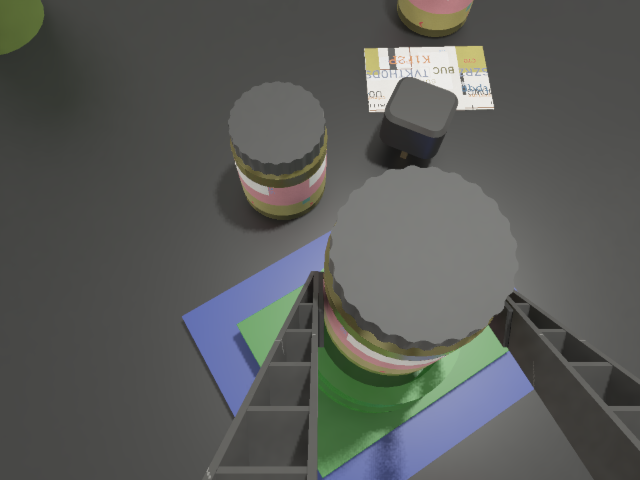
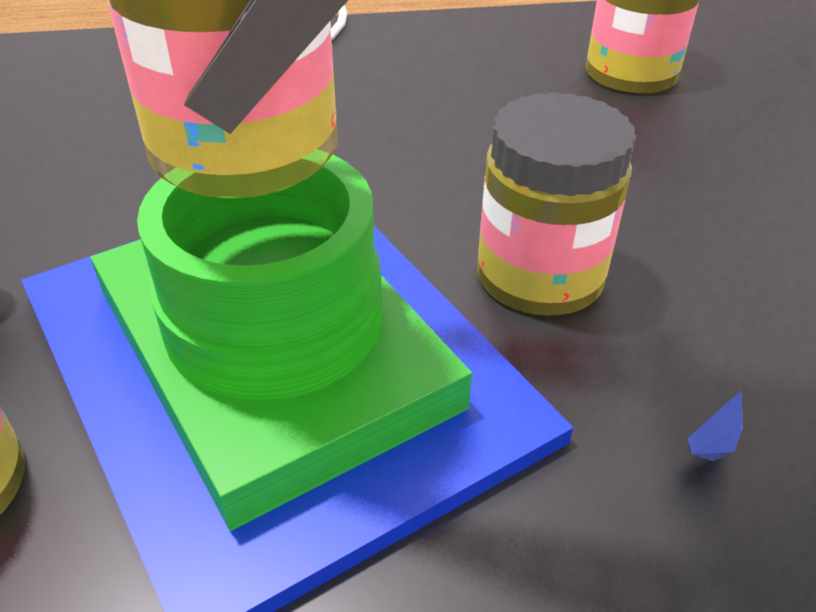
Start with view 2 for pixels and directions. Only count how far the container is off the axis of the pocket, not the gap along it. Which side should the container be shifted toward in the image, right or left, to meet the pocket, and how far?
Right, 1.0 mm

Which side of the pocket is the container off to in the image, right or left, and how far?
Left, 1.0 mm
